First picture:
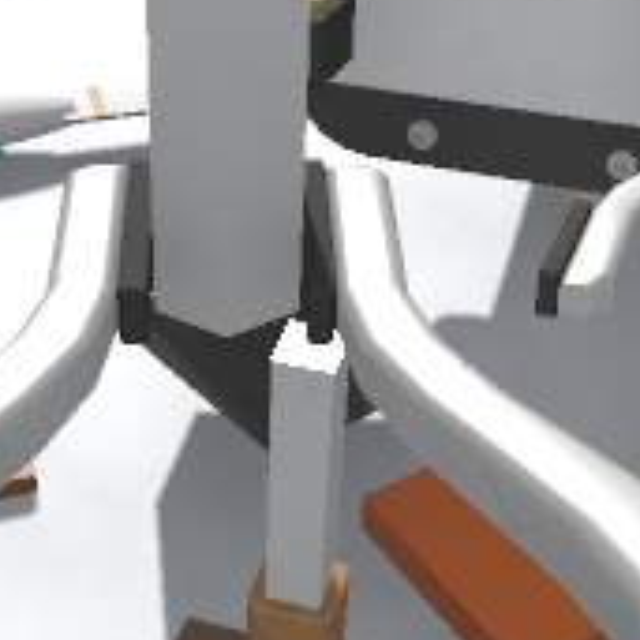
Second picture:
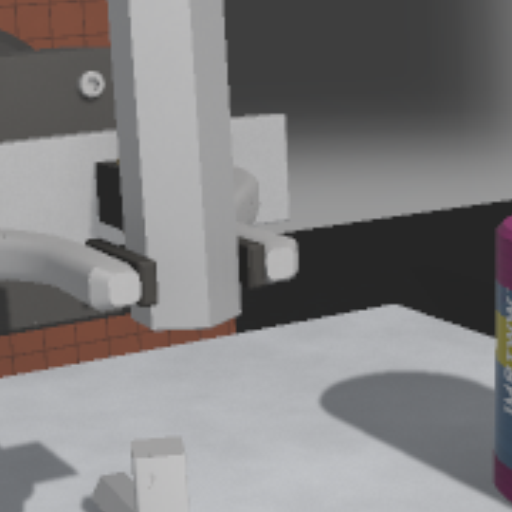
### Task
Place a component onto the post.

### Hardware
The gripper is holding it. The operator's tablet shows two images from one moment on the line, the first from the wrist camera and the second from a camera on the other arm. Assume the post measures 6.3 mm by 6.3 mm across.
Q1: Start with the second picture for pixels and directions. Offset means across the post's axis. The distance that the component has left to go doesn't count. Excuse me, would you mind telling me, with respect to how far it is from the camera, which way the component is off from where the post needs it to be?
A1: Too far from the camera
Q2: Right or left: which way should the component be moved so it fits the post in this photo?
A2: left
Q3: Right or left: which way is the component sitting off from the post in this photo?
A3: right
